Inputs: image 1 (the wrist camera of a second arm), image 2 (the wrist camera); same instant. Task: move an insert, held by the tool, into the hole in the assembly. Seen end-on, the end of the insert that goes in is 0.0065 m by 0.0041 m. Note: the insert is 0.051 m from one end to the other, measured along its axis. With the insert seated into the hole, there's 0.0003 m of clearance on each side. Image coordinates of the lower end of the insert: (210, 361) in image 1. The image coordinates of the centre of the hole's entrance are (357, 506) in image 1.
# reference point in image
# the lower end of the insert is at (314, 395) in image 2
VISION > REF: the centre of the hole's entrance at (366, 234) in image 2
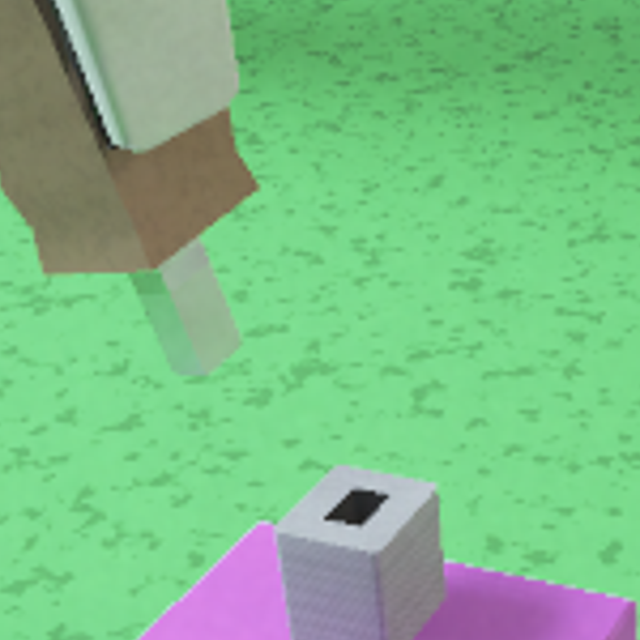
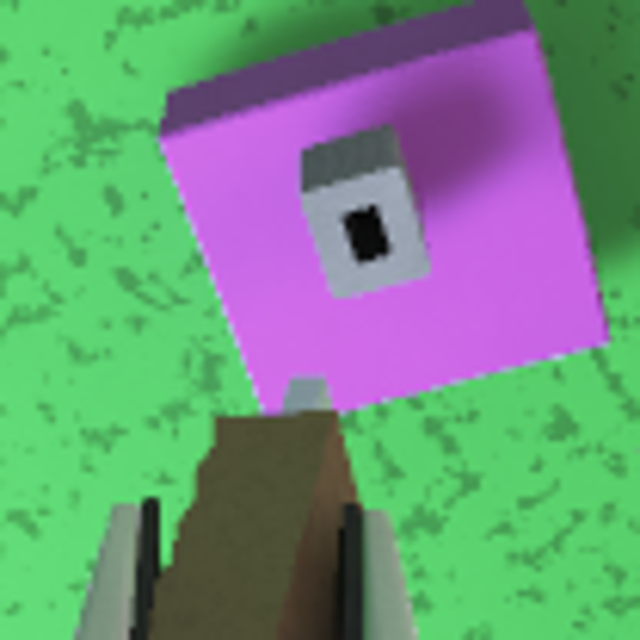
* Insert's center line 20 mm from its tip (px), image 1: (125, 166)
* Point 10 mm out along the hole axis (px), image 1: (347, 424)
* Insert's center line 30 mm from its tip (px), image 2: (262, 582)
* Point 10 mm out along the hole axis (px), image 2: (370, 270)
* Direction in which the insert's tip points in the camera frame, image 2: [0.21, -0.71, 0.67]
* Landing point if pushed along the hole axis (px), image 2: (313, 315)
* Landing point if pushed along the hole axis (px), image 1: (239, 530)

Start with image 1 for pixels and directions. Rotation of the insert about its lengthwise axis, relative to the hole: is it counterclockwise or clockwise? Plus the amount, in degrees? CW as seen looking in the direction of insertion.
Can't tell exactly from this view: somewhere between 28 deg clockwise and 0 deg. A closer look or another angle would help.

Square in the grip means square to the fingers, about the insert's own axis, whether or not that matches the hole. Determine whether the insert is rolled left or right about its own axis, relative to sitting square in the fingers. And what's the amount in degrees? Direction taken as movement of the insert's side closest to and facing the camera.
Unclear from this view: probably between 2 deg left and 26 deg right. A closer look or another angle would help.

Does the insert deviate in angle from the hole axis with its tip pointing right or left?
Right

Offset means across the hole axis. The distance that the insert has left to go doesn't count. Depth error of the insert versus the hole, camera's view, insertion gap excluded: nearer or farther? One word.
nearer

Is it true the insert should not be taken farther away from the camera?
No
